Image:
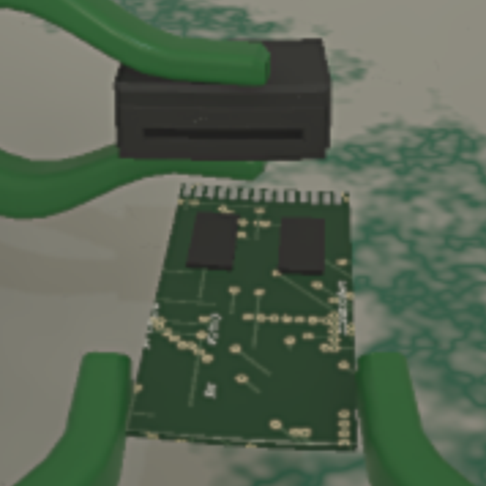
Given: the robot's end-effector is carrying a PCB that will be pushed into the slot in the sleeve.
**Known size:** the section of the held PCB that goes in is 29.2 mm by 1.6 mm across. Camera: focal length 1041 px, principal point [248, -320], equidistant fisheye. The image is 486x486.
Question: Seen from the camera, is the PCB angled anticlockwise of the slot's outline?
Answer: No

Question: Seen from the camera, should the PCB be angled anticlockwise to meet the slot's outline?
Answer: Yes

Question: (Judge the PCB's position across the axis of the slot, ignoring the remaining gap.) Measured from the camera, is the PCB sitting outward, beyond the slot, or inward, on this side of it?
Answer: Outward

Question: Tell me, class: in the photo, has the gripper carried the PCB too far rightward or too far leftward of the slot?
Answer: It has carried it too far rightward.

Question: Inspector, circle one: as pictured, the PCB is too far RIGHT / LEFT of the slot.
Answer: Right

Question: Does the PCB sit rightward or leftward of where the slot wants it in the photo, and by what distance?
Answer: Rightward, 8 mm

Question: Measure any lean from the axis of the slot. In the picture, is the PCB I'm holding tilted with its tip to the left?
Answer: No

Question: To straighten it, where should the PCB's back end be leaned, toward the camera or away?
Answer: It should be leaned toward the camera.

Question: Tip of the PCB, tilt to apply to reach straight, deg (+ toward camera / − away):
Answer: -5°
